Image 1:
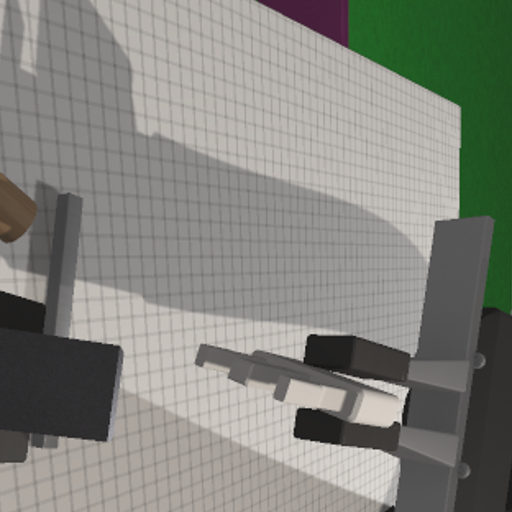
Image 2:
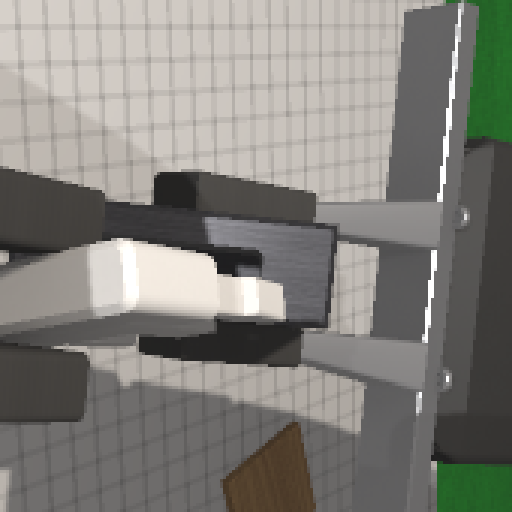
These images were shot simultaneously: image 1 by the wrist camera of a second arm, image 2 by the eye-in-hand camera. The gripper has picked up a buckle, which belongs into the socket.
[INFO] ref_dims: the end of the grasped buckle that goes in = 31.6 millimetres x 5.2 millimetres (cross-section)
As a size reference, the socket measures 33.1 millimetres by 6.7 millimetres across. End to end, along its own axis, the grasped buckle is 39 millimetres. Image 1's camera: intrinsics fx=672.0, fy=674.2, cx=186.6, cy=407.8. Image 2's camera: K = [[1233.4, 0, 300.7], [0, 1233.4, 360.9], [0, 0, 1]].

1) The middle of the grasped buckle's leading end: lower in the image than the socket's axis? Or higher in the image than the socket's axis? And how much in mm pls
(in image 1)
higher, 8.7 mm
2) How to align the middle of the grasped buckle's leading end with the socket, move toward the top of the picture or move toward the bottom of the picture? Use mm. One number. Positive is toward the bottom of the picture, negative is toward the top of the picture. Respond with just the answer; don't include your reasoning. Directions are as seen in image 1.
8.7
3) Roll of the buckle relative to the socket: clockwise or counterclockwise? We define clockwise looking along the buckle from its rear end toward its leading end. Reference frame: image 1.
counterclockwise
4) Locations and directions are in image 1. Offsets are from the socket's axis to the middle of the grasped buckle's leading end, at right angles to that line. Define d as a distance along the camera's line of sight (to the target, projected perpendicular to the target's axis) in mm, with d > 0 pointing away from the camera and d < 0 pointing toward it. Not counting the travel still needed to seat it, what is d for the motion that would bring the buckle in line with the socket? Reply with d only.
7.4
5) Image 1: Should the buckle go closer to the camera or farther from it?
Farther
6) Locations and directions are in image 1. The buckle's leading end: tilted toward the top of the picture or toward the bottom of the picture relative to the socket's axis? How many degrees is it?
up, 1.3°
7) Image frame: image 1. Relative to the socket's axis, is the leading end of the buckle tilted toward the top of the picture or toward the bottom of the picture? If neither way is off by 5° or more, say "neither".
neither
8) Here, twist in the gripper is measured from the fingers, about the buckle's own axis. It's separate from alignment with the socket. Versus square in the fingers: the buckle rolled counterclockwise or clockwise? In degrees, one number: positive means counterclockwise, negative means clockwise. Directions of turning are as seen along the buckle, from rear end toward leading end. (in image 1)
13.2
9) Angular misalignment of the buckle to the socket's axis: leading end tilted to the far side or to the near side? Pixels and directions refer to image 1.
near side
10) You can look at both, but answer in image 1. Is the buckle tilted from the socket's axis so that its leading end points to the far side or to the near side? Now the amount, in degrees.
near side, 31.9°
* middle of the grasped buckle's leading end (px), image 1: [239, 370]
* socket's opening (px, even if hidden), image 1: [106, 392]
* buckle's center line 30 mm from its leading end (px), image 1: [318, 387]
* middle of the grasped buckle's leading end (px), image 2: [197, 317]
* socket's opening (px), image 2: [161, 259]
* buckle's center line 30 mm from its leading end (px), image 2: [58, 302]
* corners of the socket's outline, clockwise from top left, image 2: [61, 228], [264, 249], [260, 291], [57, 270]
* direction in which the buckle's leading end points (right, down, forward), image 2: [0.48, 0.03, 0.88]
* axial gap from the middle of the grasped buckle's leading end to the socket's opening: 27.5 mm
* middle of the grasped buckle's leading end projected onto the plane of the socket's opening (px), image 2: [202, 316]
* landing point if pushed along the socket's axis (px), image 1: [114, 352]
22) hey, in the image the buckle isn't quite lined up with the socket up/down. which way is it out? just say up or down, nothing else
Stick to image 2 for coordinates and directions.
down
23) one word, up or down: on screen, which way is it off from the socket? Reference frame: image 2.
down
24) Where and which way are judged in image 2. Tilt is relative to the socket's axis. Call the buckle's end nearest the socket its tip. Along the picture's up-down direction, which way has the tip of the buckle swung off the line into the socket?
Downward
